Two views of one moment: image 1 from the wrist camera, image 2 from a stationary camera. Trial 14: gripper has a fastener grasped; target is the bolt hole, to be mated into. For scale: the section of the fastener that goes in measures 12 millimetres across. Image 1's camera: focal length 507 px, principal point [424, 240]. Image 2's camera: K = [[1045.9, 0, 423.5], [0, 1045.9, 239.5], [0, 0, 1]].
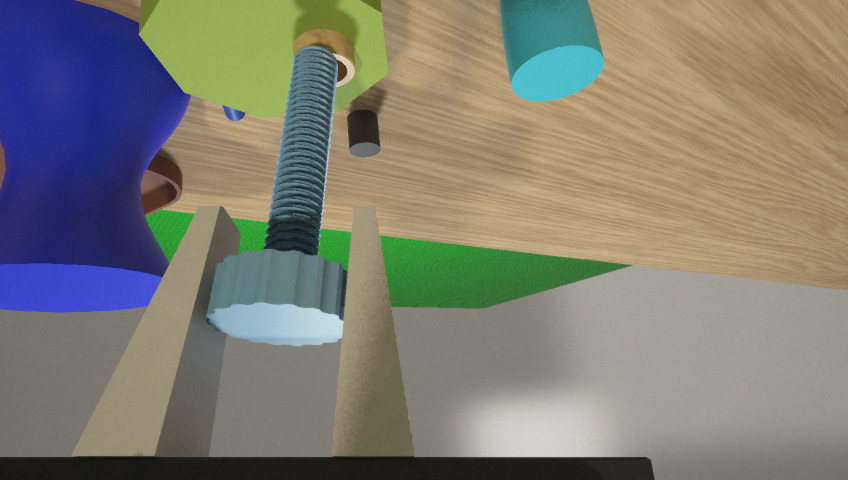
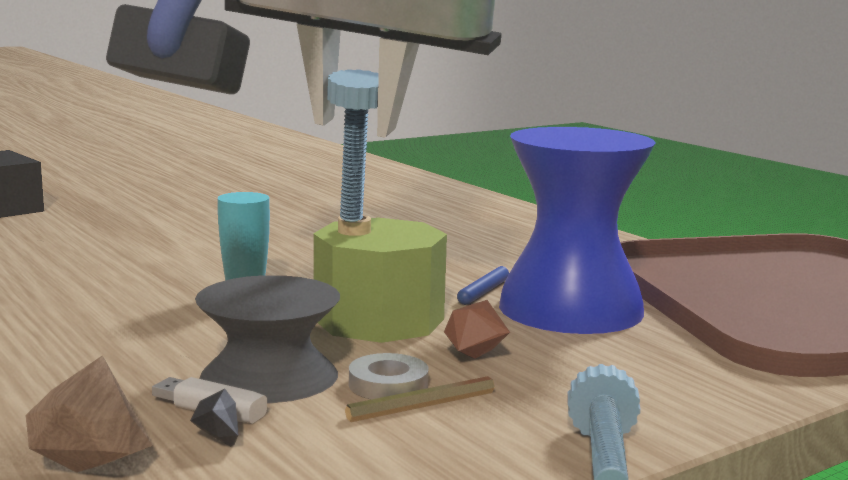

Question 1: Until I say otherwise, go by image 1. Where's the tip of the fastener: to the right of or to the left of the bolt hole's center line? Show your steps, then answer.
Tip at [316, 61], bolt hole at [325, 71]
Gap along the axis ≈ 2.1 mm
Pushed straight in, it lands at [316, 54]
Its miss has a component of 8.3 px left
Scale that way ≈ 3.67 px/mm
Offset = 8.3 / 3.67 = 2.3 mm
Final answer: Left

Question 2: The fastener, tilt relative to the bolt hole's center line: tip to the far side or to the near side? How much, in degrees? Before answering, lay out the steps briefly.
If it were straight, the fastener would be seen about 53° from end-on
It's seen about 45° from end-on
Its rear end leans 53 - 45 = 8° to the near side, so its tip points to the far side
Final answer: 8° to the far side

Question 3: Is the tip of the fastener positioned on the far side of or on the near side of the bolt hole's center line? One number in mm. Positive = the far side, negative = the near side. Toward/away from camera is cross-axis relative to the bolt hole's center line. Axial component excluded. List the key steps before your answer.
Image 1: tip at [316, 61], bolt hole at [325, 71]
Image 2: tip at [351, 217], bolt hole at [354, 217]
Let g be the gap along the axis, d the offset away from image 1's camera, and s the offset to the right in image 1
s ≈ -2.3 mm
In image 1 it looks -2.5 mm out along the axis: 0.81 g + 0.59 d + 0.01 s = -2.5
In image 2 it looks -1.7 mm across the axis (right is positive): 0.51 d - 0.86 s = -1.7
Solving: g = 2.2 mm, d = -7.2 mm
Final answer: -7.2

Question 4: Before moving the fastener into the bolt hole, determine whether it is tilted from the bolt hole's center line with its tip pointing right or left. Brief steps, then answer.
Tip at [316, 61]
50 mm back along its center line: [294, 224]
If it were straight, that would be at [326, 237]
The difference has a component of 29.2 px left
At about 4.41 px/mm, that's 29.2 / 4.41 = 6.6 mm
Its rear end leans asin(6.6 / 50) = 8° that way, so its tip points right
Final answer: Right
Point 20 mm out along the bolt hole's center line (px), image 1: [329, 133]
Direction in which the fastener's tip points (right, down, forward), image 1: [0.00, -0.89, 0.45]
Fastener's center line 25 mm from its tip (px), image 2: [353, 172]
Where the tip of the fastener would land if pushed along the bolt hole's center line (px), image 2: [351, 221]

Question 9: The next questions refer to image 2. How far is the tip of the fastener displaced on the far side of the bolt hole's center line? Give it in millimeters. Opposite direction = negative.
-7.3

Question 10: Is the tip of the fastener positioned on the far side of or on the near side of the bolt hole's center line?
Near side
